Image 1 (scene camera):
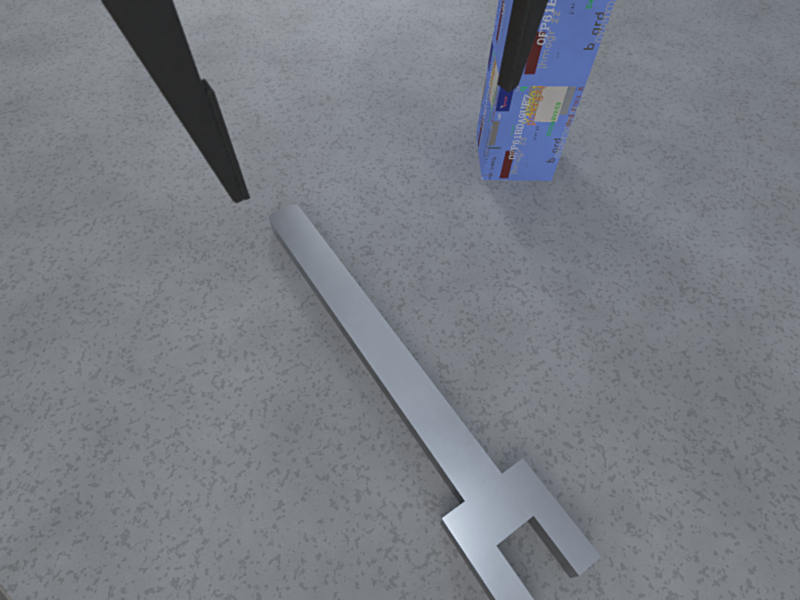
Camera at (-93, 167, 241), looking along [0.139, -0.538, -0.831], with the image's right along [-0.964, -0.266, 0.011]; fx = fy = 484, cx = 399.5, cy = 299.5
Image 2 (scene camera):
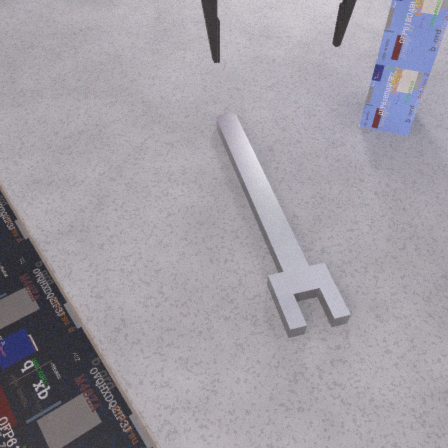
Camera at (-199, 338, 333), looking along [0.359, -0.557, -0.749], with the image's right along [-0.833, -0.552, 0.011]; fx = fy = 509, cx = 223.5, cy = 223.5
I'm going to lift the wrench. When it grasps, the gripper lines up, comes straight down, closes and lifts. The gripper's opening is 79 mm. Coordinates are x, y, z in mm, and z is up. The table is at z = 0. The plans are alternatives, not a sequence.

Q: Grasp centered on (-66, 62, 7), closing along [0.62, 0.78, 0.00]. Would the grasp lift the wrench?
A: Yes.

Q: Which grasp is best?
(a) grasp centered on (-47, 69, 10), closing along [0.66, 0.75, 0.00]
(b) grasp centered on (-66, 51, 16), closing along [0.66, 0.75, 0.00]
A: (a)

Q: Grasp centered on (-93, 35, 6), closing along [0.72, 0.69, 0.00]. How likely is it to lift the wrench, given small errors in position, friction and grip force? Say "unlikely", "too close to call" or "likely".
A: unlikely

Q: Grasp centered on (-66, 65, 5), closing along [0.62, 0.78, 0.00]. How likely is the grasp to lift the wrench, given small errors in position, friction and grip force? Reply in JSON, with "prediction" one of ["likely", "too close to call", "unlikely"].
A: {"prediction": "likely"}

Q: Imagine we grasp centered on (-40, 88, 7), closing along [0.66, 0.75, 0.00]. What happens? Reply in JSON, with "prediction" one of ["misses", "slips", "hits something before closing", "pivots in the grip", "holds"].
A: {"prediction": "hits something before closing"}
